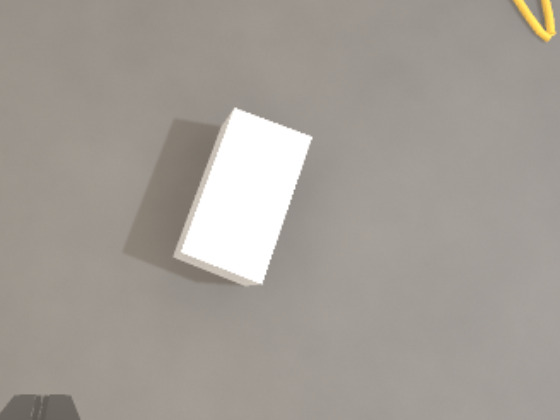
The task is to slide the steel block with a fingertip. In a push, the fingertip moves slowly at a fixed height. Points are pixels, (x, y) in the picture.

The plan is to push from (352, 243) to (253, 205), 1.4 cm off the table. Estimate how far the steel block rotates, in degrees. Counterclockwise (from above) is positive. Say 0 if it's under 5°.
0
